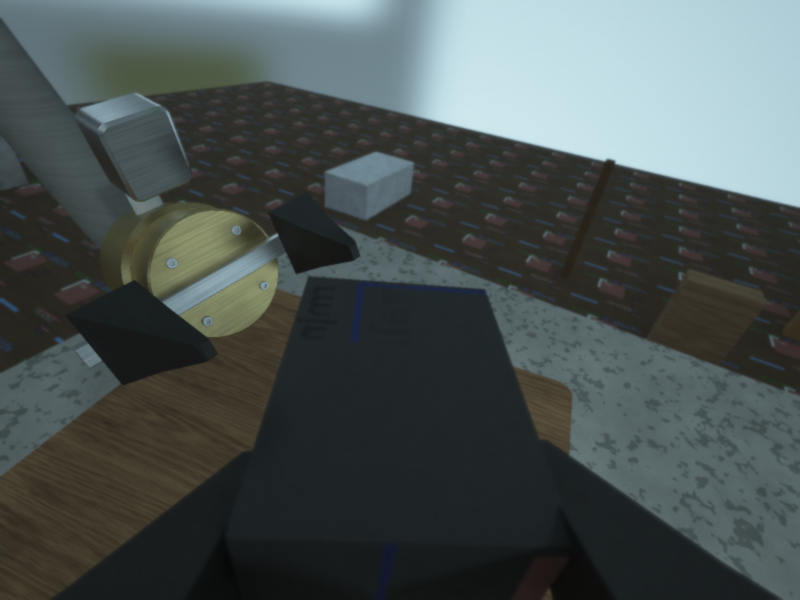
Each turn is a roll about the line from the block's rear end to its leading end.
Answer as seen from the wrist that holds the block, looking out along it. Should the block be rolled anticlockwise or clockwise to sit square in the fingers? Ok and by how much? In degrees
Anticlockwise, 7°
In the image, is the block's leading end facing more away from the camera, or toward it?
Away
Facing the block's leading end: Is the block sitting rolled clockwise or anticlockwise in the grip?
Anticlockwise
